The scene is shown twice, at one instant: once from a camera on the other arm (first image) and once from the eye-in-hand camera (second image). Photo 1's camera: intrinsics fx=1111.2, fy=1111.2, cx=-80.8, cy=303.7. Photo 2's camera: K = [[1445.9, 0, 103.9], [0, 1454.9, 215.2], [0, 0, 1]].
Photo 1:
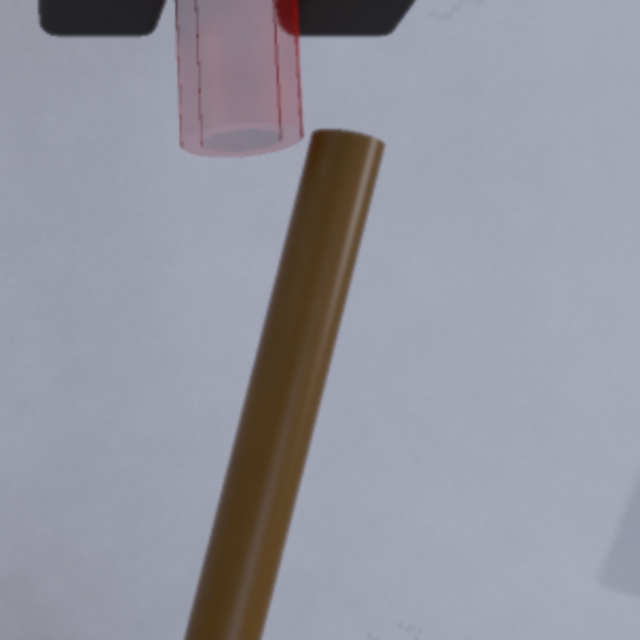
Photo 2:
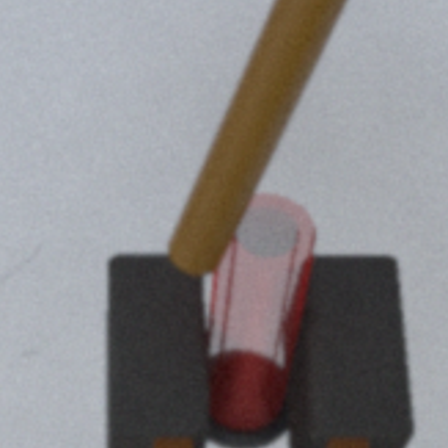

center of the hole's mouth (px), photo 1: (241, 141)
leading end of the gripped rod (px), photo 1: (348, 139)
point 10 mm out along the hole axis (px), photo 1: (246, 268)
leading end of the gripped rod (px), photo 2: (194, 253)
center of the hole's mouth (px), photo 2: (267, 231)
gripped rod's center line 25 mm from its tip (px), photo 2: (288, 47)
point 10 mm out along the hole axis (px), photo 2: (277, 163)
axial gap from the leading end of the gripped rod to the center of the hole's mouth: 1 mm
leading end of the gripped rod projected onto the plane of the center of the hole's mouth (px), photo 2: (193, 259)
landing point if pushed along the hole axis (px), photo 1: (347, 128)
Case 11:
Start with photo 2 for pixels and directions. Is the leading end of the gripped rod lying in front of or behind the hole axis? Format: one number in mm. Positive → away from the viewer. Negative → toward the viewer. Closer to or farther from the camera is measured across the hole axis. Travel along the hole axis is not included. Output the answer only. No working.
-4
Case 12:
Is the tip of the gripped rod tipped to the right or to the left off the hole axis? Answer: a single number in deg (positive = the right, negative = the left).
-14
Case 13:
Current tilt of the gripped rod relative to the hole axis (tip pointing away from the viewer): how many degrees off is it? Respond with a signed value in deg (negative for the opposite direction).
-9
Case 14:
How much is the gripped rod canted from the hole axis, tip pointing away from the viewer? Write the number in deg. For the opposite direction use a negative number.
-9
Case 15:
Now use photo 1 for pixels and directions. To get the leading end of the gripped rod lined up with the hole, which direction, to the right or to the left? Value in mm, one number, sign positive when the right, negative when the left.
-8
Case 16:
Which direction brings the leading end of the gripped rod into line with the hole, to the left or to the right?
left
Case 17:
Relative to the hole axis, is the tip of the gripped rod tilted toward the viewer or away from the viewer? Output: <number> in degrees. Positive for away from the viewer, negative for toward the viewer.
-1
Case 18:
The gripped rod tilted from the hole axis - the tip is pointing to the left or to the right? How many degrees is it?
right, 16°
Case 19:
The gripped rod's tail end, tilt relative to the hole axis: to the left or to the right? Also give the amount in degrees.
left, 16°
